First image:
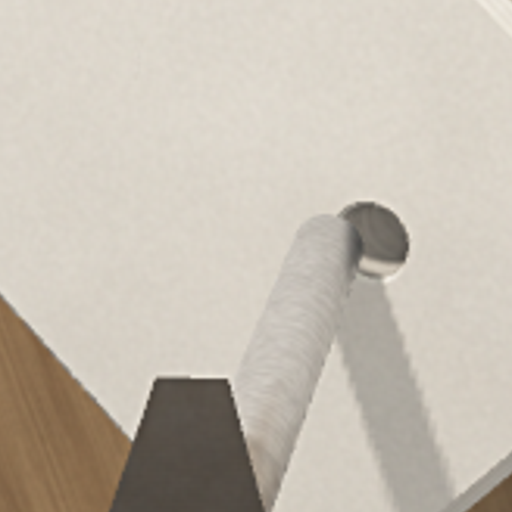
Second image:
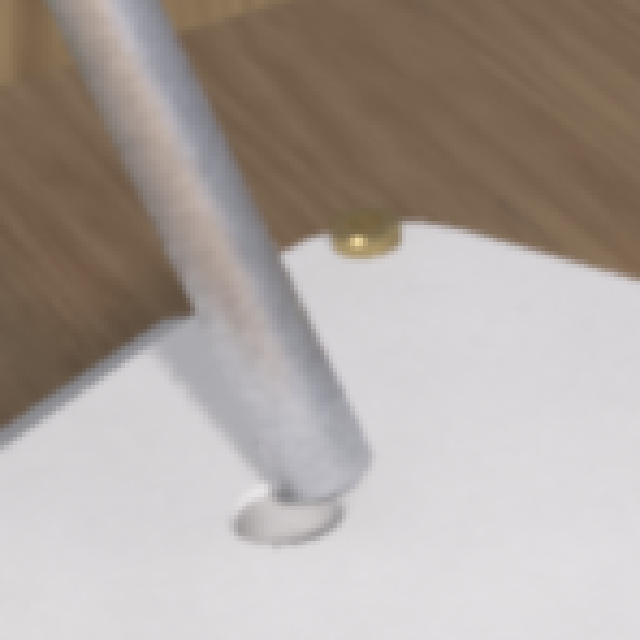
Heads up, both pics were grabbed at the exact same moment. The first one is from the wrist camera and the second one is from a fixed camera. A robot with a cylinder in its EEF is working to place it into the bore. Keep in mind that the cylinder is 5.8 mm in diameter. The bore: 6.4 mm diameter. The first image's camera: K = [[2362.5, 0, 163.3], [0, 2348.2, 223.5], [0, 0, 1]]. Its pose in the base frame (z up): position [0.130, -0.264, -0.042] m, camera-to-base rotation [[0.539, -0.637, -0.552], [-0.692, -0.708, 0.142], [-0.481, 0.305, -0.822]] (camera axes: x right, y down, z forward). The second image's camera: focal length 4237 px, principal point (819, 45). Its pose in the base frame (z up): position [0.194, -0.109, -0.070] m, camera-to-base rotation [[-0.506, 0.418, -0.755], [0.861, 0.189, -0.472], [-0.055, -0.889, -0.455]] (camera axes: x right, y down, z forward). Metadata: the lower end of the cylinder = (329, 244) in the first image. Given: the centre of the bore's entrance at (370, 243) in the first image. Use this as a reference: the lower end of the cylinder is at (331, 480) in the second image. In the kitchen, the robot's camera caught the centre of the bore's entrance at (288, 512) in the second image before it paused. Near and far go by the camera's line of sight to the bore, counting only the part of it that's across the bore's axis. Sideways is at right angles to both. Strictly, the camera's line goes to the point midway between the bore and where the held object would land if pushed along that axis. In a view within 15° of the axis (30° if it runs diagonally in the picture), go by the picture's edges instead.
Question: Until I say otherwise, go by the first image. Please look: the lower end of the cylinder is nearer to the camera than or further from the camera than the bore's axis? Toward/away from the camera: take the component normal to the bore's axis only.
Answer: Further
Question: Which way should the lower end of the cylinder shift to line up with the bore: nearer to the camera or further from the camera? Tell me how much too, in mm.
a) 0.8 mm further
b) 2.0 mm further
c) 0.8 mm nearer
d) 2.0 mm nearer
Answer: d
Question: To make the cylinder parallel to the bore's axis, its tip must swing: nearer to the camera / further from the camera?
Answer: Nearer
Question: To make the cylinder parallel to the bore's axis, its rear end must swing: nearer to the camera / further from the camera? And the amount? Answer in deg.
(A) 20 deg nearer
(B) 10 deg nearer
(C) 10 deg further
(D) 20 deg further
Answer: C
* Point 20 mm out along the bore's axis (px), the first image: (260, 326)
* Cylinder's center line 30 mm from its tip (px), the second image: (127, 52)
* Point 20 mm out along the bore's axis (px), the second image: (248, 218)
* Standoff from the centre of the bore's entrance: 1.9 mm
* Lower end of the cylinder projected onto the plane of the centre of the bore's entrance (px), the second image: (335, 506)
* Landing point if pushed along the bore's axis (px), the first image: (339, 236)
